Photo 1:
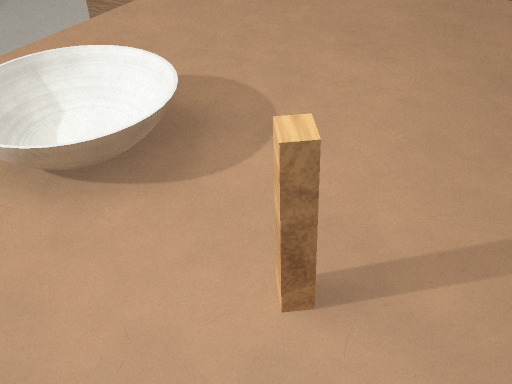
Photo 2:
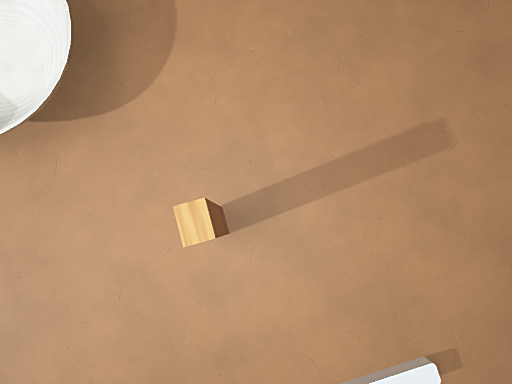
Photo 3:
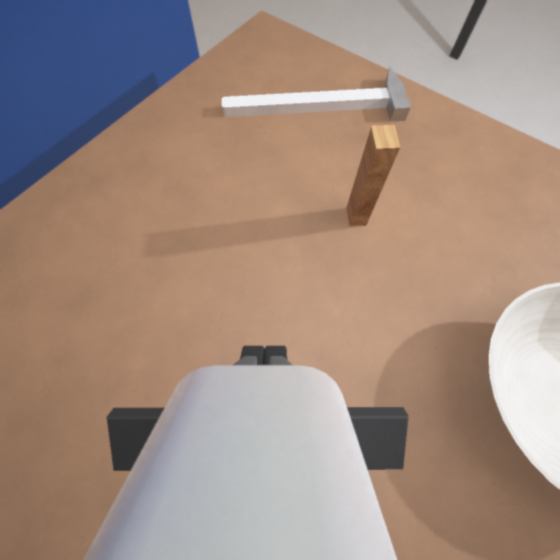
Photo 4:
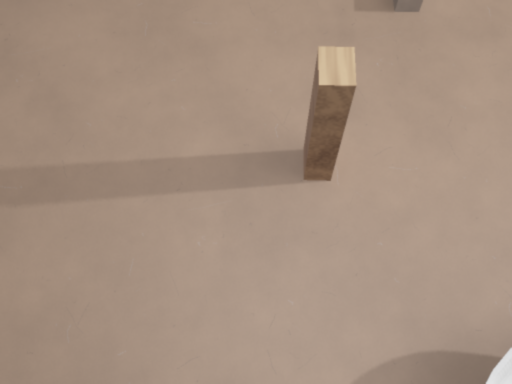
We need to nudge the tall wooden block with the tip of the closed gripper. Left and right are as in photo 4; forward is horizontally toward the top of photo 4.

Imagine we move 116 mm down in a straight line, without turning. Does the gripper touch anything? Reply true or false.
false
